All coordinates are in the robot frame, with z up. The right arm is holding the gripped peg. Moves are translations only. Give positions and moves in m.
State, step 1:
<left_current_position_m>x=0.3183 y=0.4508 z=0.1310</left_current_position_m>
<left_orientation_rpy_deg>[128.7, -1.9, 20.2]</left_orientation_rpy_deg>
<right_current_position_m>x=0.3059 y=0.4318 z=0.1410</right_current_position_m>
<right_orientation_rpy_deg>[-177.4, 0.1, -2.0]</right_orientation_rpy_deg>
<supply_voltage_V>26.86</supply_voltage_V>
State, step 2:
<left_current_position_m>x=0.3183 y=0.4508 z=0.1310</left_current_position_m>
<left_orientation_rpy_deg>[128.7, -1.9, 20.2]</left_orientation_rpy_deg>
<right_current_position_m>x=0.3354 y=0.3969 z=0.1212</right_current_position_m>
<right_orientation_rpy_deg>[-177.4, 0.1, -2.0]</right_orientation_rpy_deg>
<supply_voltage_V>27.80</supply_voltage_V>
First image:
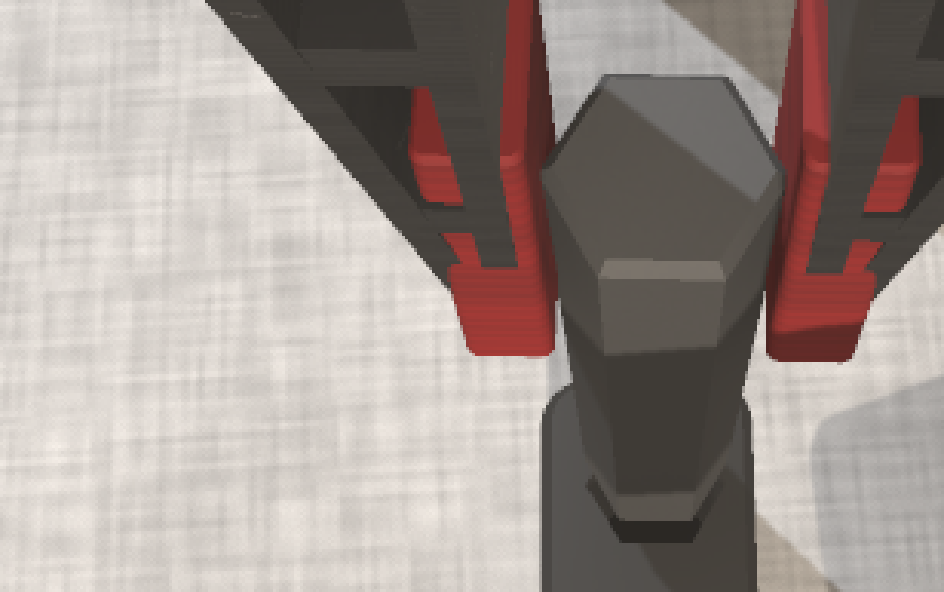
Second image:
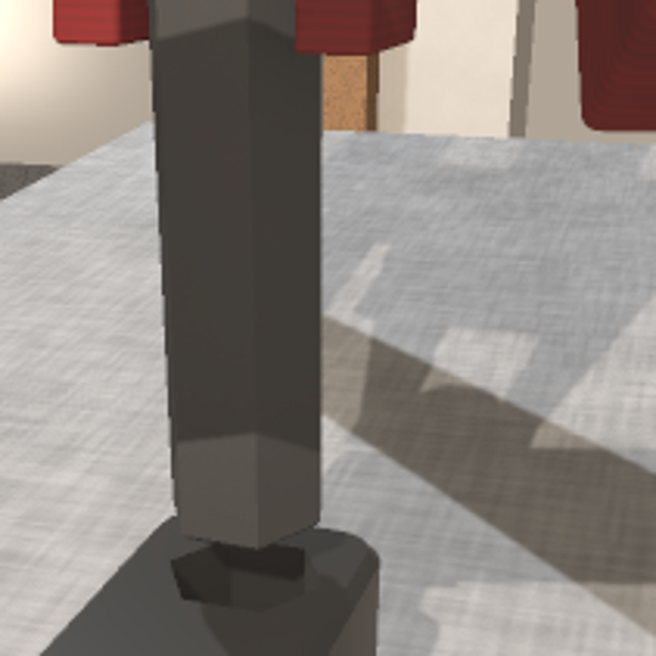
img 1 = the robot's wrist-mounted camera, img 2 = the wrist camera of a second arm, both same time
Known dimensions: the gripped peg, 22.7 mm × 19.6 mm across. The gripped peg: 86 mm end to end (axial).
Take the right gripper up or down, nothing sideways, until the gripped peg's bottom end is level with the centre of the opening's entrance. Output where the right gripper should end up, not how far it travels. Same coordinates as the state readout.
x=0.3354 y=0.3969 z=0.1122

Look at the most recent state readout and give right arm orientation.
[-177.4, 0.1, -2.0]

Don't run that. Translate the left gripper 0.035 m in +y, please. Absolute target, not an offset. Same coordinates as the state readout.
x=0.3183 y=0.4858 z=0.1310
